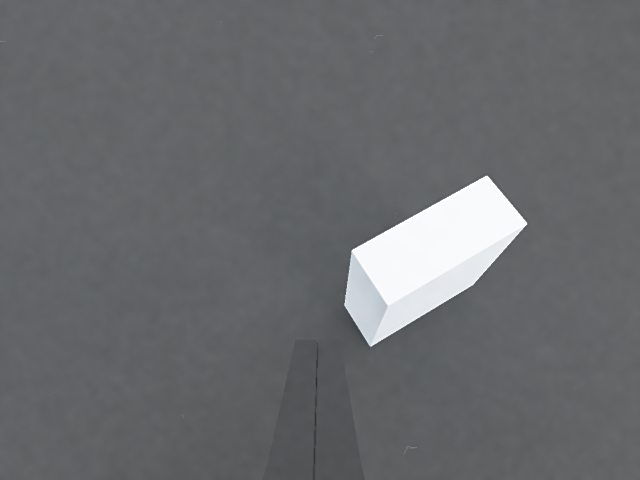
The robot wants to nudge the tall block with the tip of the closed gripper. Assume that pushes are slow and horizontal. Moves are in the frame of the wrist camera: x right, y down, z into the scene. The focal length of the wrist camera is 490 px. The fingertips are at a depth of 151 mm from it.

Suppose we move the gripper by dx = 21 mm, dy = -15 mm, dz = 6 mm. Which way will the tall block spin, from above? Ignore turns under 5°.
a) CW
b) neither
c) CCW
b

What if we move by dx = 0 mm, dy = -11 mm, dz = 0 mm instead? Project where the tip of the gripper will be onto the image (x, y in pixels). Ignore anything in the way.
(317, 317)
